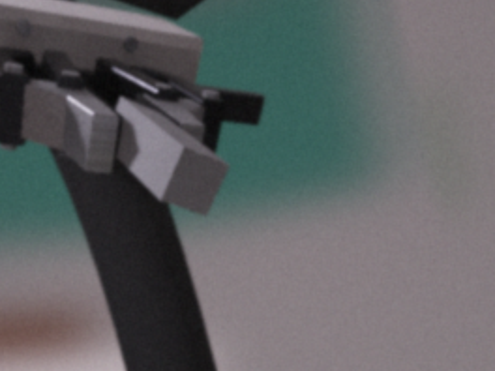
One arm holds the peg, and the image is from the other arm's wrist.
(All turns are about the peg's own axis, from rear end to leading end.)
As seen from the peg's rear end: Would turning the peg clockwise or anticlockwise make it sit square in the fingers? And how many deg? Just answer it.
14° clockwise
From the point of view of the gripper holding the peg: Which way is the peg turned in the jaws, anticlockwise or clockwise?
anticlockwise
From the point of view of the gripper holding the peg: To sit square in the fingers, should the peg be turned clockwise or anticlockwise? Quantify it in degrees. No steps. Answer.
14° clockwise
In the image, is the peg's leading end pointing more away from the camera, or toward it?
toward
